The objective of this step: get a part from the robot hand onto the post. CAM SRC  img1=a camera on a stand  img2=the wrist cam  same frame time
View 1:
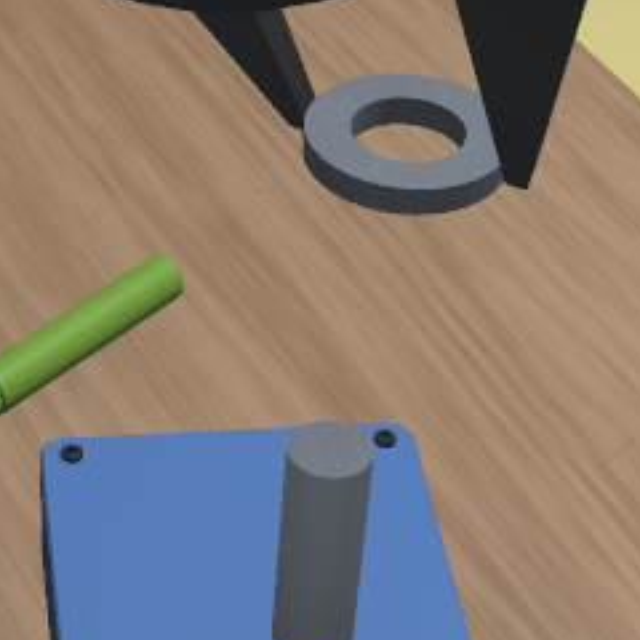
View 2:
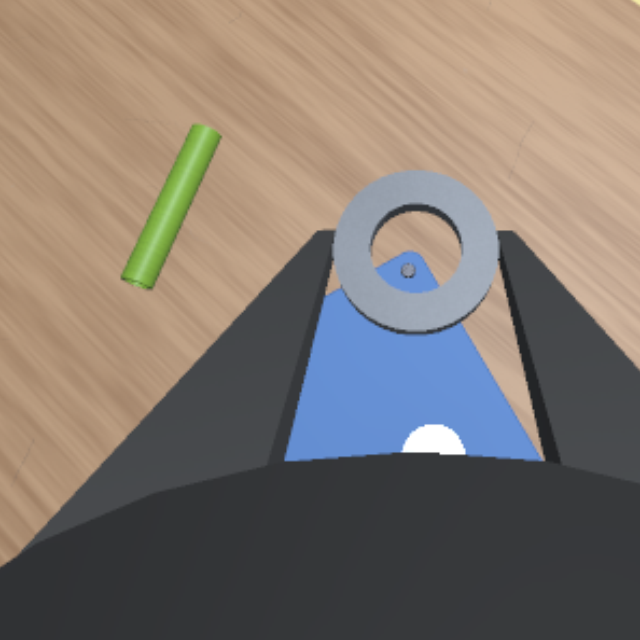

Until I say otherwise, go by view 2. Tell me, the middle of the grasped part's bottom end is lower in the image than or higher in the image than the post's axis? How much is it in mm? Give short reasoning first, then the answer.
Leading end at (416, 254), post at (433, 457)
Gap along the axis ≈ 30.0 mm
Pushed straight on, it lands at (415, 290)
Its miss has a component of 166.6 px up in the image
Scale that way ≈ 4.69 px/mm
Offset = 166.6 / 4.69 = 35.5 mm
Answer: 35.5 mm higher
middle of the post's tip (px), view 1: (330, 448)
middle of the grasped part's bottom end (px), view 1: (405, 156)
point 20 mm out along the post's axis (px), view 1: (340, 344)
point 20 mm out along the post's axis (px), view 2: (435, 451)
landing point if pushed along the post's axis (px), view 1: (387, 312)
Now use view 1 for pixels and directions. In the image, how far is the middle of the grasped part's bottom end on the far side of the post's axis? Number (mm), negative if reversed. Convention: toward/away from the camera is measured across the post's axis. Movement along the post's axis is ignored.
35.2
